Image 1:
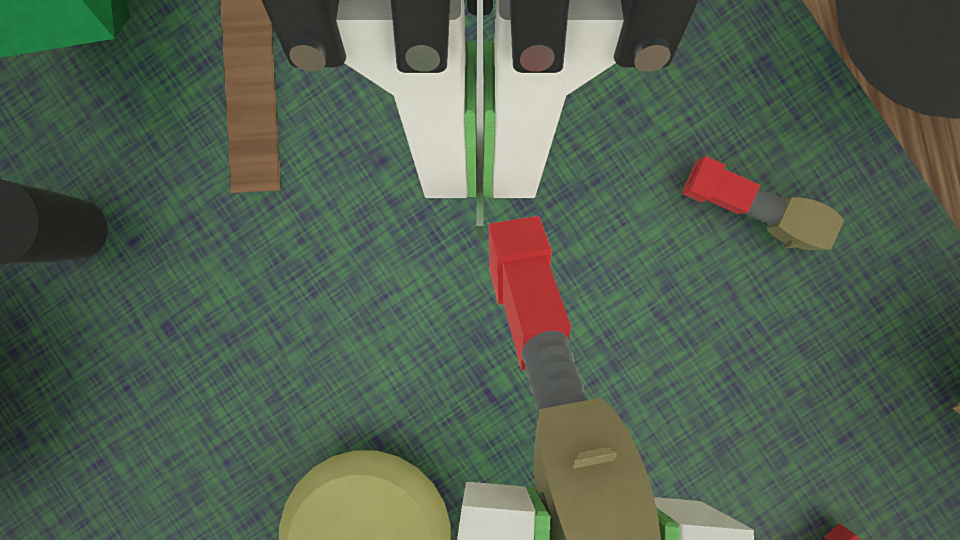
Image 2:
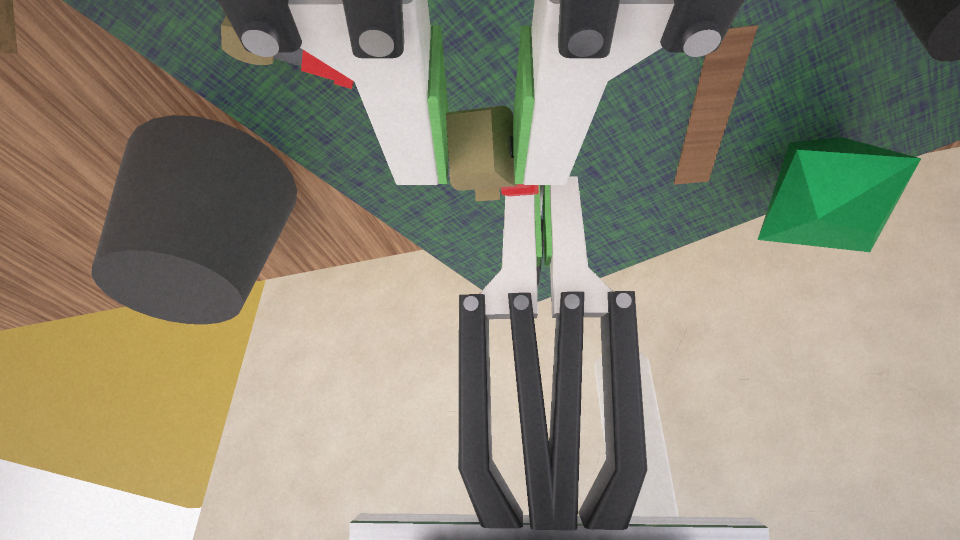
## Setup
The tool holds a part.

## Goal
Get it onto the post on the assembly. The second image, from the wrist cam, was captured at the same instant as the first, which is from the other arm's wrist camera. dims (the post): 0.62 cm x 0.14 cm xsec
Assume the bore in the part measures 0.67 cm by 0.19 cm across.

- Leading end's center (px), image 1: x=513, y=244
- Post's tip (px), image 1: x=480, y=232
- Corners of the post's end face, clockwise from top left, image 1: x=476, y=225, x=483, y=225, x=483, y=238, x=476, y=238
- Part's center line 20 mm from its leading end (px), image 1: x=539, y=332
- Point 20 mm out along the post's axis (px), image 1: x=480, y=330
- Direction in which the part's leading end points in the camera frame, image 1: [-0.18, -0.76, 0.62]
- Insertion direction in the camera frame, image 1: [0.00, -0.94, 0.34]
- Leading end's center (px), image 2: x=521, y=171
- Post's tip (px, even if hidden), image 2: x=542, y=165
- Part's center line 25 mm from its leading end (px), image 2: x=504, y=161
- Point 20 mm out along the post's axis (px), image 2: x=545, y=131
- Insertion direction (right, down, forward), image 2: [0.08, 0.25, 0.97]
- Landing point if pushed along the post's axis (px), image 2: x=521, y=177
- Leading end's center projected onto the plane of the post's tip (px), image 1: x=512, y=224
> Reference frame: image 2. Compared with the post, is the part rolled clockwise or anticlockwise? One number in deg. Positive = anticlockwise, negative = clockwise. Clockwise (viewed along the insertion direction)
0
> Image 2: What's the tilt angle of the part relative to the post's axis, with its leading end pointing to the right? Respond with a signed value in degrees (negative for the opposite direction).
9
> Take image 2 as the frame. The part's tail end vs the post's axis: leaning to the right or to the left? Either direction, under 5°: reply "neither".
Left
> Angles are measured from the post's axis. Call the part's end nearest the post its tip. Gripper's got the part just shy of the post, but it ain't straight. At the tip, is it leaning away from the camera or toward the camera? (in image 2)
Away
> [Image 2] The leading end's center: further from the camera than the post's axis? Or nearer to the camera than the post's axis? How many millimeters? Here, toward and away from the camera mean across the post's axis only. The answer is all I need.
4 mm nearer
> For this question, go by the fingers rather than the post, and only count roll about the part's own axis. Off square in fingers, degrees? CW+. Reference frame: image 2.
-4°
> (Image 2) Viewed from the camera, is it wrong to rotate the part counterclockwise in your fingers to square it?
Yes
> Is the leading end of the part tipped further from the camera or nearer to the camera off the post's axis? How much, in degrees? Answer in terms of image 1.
19° further
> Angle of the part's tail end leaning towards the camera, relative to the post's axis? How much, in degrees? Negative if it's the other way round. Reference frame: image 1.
19
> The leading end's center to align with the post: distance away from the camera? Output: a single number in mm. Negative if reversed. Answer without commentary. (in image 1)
4
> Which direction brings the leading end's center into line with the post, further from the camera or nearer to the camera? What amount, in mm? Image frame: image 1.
4 mm further
